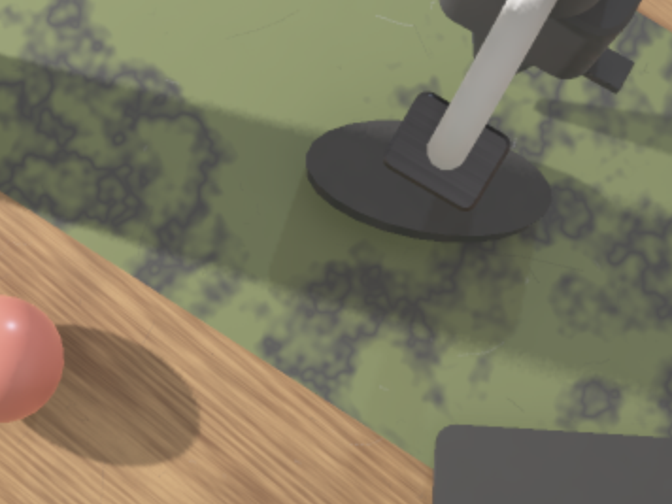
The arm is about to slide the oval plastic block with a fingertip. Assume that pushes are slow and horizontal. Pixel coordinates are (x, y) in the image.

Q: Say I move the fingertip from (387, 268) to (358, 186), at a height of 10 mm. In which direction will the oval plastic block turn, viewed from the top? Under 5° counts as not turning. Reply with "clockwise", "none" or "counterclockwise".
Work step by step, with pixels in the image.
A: In the image, it goes mostly up.
The center of mass is at (426, 182).
The push's line passes left of the center of mass.
Pushing up, left of the center of mass, turns it clockwise.
Answer: clockwise
